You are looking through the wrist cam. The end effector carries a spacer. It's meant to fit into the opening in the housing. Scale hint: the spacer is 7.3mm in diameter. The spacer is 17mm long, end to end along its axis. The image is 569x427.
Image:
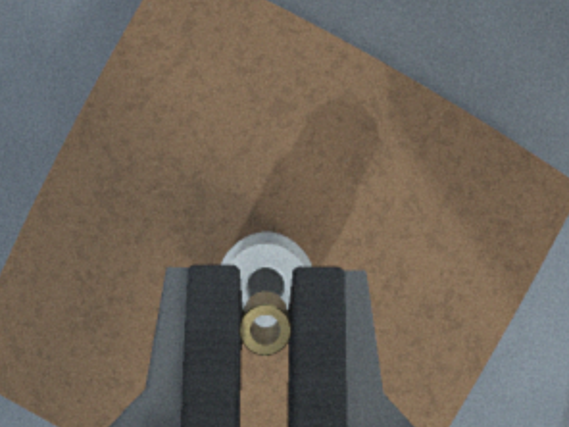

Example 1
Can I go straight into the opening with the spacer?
Yes. It's lined up and straight, so slide it straight in.
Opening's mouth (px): (266, 286)
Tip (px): (265, 313)
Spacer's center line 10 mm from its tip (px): (265, 323)
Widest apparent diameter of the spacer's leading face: 45 px
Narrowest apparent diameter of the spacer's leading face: 44 px
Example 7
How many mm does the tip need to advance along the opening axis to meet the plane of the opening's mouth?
Hard to tell from nearly end-on: roughly 42 to 59 mm. A side view would help.
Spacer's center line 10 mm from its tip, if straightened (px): (265, 323)
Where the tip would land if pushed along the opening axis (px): (266, 286)
